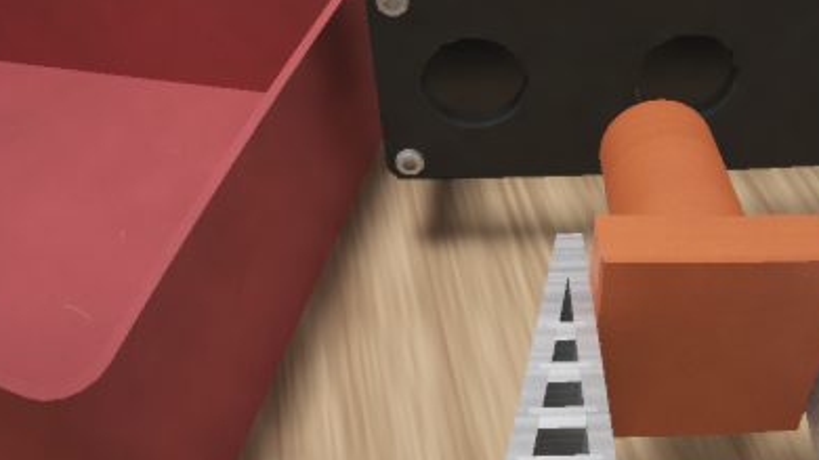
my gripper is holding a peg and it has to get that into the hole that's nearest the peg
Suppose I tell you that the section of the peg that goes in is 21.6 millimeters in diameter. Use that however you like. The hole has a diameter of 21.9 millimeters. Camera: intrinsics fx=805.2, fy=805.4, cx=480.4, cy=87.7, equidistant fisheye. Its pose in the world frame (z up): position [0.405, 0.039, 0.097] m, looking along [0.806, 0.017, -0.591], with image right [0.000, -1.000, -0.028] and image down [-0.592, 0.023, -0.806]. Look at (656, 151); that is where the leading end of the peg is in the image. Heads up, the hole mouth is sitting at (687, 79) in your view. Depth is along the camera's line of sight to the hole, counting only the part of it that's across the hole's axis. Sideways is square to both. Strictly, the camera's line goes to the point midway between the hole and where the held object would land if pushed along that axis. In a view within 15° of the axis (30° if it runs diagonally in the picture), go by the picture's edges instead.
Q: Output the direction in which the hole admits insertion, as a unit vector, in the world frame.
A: [1.00, 0.00, 0.00]
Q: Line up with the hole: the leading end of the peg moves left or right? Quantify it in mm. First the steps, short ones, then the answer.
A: Leading end at (656, 151), hole at (687, 79)
Gap along the axis ≈ 22.4 mm
Pushed straight in, it lands at (638, 81)
Its miss has a component of 47.3 px left
Scale that way ≈ 4.71 px/mm
Offset = 47.3 / 4.71 = 10.0 mm
So: 10.0 mm right
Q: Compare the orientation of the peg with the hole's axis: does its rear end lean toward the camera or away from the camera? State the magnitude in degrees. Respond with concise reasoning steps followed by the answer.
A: If it were straight, the peg would be seen about 42° from end-on
It's seen about 31° from end-on
Its rear end leans 42 - 31 = 11° toward the camera, so its leading end points away from the camera
So: 11° toward
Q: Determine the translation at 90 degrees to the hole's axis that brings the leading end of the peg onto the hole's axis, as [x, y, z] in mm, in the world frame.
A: [0.0, -10.6, 0.3]
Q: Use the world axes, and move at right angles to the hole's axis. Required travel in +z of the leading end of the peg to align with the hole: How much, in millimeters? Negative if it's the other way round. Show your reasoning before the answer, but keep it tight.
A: Move right ≈ 10.0 mm, along [0.00, -0.94, 0.34]
Move away from the camera ≈ 3.3 mm, along [0.00, -0.34, -0.94]
z: 10.0 × 0.34 + 3.3 × -0.94 = 0.3 mm
So: +0.3
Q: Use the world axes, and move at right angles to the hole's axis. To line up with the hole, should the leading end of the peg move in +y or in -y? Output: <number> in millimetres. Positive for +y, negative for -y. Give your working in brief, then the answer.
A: Move right ≈ 10.0 mm, along [0.00, -0.94, 0.34]
Move away from the camera ≈ 3.3 mm, along [0.00, -0.34, -0.94]
y: 10.0 × -0.94 + 3.3 × -0.34 = -10.5 mm
So: -10.5
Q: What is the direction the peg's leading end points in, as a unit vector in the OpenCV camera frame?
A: [0.05, -0.42, 0.90]
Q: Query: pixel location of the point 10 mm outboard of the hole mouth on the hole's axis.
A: (697, 108)
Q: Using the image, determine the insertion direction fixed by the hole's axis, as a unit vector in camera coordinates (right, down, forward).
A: [0.00, -0.59, 0.81]
